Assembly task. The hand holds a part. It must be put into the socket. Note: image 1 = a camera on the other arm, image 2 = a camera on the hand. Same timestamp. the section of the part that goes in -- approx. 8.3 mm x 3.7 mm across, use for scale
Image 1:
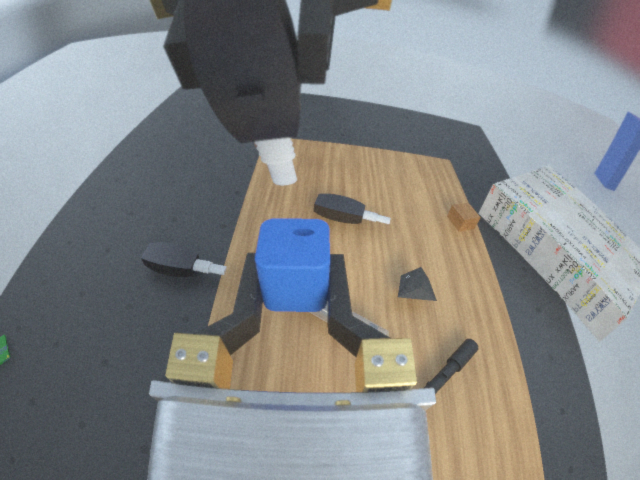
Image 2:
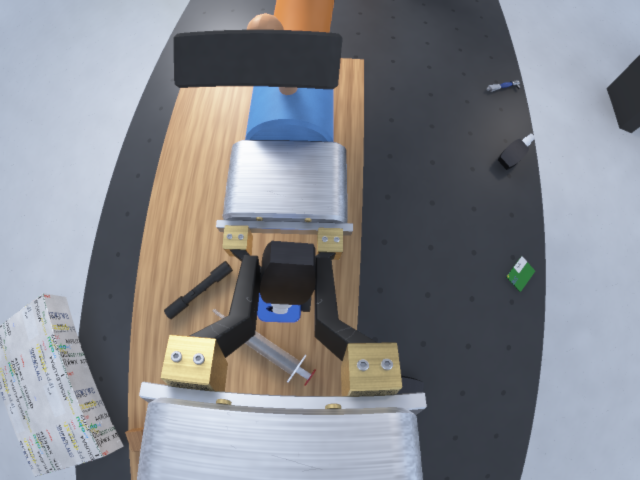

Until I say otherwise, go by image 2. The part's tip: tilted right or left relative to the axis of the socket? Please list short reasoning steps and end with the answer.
Tip at (279, 311)
50 mm back along its center line: (287, 275)
If it were straight, that would be at (271, 307)
The difference has a component of 15.1 px right
At about 2.39 px/mm, that's 15.1 / 2.39 = 6.3 mm
Its tail end leans asin(6.3 / 50) = 7° that way, so its tip points left
=> left

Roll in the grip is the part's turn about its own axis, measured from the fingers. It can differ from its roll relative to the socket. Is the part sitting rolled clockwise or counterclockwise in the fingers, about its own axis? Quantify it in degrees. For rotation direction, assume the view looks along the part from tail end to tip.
1° counterclockwise

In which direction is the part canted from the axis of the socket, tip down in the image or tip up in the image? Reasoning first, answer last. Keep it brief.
Tip at (279, 311)
50 mm back along its center line: (287, 275)
If it were straight, that would be at (271, 307)
The difference has a component of 33.5 px up in the image
At about 2.39 px/mm, that's 33.5 / 2.39 = 14.0 mm
Its tail end leans asin(14.0 / 50) = 16° that way, so its tip points down in the image
=> down

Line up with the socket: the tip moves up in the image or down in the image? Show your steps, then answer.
Tip at (279, 311), socket at (272, 308)
Gap along the axis ≈ 22.7 mm
Pushed straight in, it lands at (282, 312)
Its miss has a component of 3.0 px down in the image
Scale that way ≈ 1.59 px/mm
Offset = 3.0 / 1.59 = 1.9 mm
=> up
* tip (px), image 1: (285, 181)
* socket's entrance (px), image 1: (303, 232)
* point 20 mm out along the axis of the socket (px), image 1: (302, 190)
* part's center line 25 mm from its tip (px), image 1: (269, 128)
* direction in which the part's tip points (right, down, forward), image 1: [0.09, 0.45, 0.89]
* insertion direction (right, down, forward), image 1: [-0.03, 0.69, 0.72]
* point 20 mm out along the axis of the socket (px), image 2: (269, 307)
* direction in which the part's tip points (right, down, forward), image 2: [-0.18, 0.49, 0.86]
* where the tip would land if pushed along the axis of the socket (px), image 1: (287, 228)

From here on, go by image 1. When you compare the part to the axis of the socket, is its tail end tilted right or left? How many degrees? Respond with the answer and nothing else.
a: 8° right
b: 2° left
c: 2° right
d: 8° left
d

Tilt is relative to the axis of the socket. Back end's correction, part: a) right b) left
a
